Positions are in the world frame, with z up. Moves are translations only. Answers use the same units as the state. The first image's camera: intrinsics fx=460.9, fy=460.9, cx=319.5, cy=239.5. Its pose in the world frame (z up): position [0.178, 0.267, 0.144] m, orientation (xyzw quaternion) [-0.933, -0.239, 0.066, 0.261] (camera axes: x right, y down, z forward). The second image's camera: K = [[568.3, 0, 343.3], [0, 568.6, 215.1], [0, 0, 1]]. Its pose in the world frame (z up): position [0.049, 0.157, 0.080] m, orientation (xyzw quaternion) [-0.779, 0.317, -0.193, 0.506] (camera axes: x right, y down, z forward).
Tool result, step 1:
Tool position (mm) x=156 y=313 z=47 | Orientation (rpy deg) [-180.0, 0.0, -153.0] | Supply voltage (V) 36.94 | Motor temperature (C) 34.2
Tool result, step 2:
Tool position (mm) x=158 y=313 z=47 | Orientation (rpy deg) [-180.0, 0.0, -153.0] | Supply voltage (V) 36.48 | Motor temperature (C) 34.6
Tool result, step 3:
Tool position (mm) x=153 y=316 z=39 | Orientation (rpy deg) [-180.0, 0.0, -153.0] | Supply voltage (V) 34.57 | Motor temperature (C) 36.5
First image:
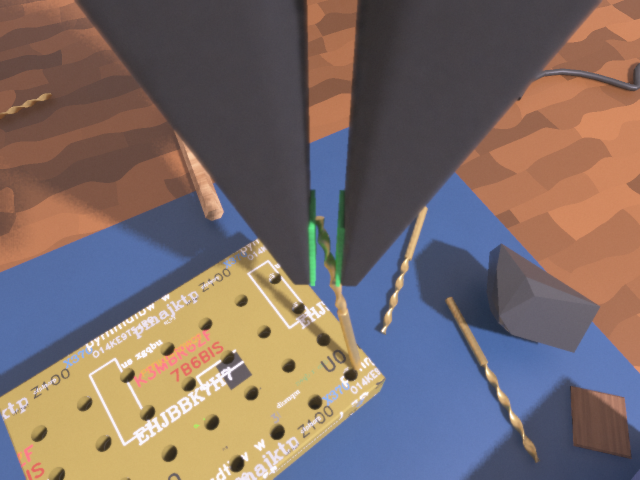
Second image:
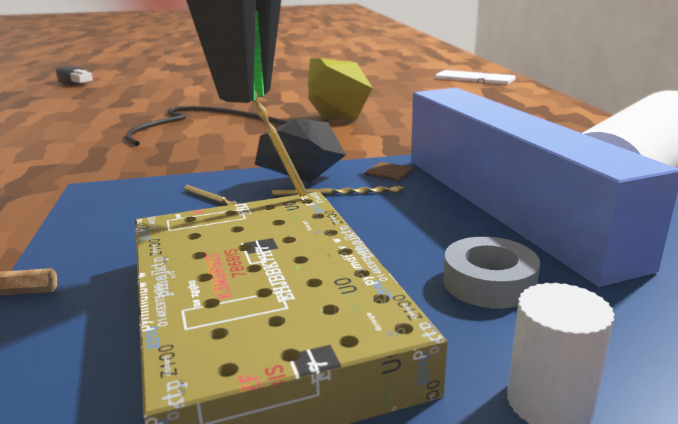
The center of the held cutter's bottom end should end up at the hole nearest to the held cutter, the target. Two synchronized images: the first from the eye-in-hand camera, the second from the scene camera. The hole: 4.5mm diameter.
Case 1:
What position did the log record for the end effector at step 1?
x=156 y=313 z=47
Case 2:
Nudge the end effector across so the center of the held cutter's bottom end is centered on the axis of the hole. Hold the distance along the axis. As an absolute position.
x=152 y=313 z=39
